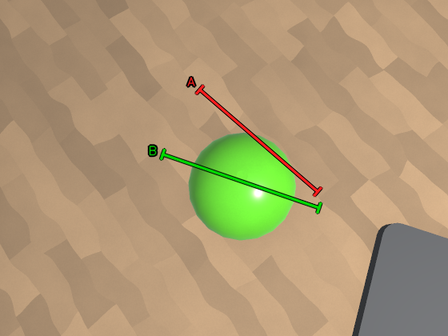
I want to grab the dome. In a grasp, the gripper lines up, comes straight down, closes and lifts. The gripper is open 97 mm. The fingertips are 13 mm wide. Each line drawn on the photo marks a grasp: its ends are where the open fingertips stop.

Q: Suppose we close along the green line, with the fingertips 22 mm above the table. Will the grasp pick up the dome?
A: No
